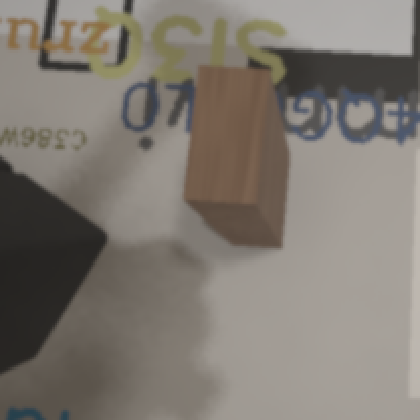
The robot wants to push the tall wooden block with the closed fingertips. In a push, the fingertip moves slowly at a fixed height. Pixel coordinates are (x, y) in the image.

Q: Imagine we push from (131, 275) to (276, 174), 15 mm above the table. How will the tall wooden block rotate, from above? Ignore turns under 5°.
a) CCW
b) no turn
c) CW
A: a
